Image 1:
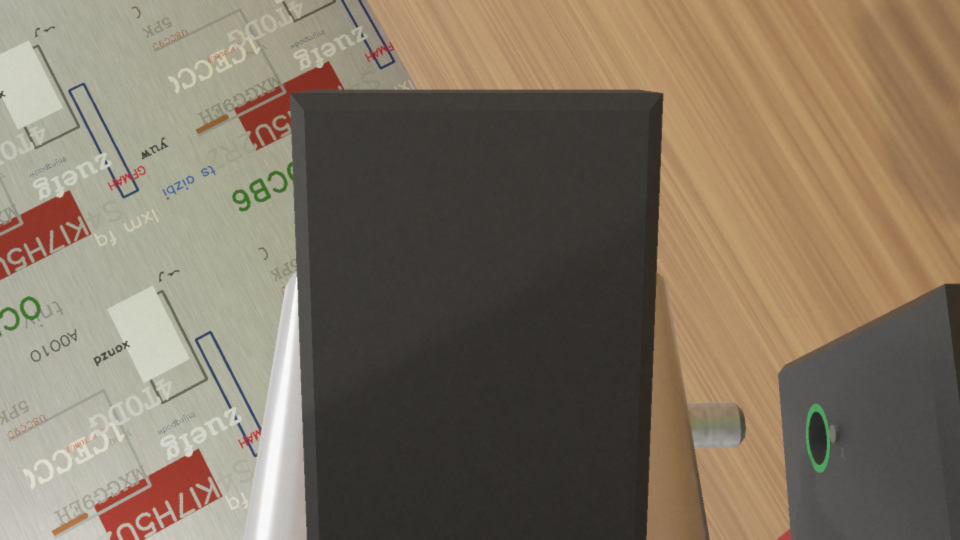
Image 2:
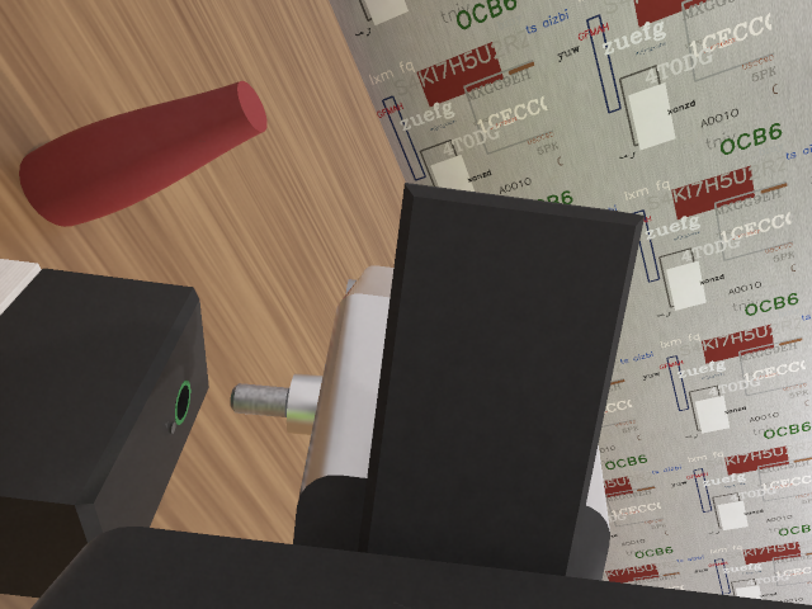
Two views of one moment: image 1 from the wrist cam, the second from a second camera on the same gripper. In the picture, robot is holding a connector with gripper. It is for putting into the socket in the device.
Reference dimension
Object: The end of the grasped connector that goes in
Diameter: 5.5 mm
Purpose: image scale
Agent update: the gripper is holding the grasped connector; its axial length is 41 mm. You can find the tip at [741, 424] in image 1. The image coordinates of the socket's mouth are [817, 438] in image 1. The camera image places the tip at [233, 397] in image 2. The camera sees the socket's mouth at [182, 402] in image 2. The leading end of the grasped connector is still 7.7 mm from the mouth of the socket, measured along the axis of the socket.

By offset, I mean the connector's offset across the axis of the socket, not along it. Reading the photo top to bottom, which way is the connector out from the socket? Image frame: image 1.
Toward the top

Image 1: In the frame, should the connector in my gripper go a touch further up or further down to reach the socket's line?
down

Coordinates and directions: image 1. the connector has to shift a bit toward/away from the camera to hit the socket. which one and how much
toward, 4.5 mm

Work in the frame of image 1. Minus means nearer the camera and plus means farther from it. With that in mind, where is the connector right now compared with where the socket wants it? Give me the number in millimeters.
+4.5 mm
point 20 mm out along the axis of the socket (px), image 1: [647, 438]
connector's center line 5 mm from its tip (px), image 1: [700, 425]
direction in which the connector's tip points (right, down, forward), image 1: [1.00, -0.03, -0.01]
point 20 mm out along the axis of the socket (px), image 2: [294, 416]
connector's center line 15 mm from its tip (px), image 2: [313, 404]
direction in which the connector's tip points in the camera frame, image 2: [-1.00, -0.09, -0.02]
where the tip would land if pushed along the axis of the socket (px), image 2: [191, 392]
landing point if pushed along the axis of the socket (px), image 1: [804, 424]
